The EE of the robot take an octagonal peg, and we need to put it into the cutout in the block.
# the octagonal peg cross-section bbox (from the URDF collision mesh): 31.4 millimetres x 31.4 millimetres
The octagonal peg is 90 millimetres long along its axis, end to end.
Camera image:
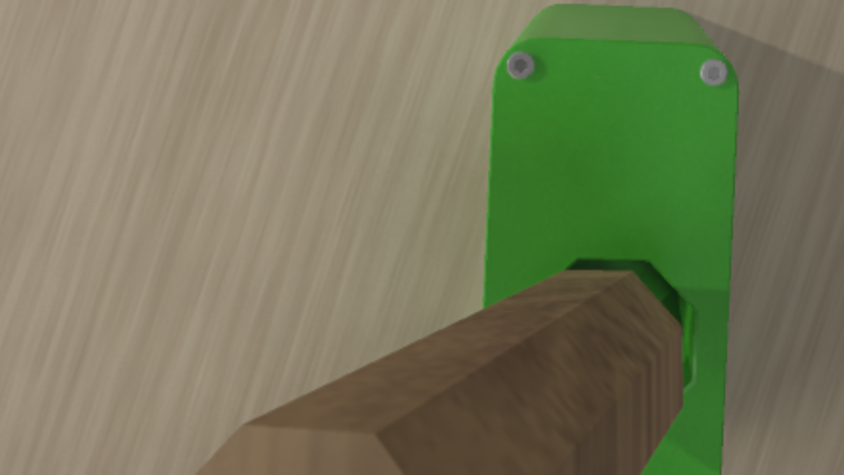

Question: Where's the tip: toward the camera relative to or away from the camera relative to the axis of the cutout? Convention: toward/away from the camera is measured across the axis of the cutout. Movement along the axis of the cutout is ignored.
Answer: Toward

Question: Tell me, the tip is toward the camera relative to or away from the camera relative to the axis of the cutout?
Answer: Toward

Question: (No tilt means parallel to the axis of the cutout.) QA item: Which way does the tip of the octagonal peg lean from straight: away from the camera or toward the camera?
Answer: The tip leans 14° away from the camera.

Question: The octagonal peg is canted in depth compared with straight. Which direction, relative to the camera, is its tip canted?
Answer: Away from the camera

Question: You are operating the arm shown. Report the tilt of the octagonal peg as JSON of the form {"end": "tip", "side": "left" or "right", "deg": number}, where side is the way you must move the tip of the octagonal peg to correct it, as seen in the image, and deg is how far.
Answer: {"end": "tip", "side": "left", "deg": 16}

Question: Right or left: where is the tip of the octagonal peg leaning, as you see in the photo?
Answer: right
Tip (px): (598, 362)
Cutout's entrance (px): (609, 345)
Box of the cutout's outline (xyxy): [523, 260, 695, 430]
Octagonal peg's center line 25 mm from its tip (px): (552, 403)
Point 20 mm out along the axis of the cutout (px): (609, 401)
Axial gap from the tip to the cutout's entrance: 14.3 mm
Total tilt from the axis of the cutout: 21°
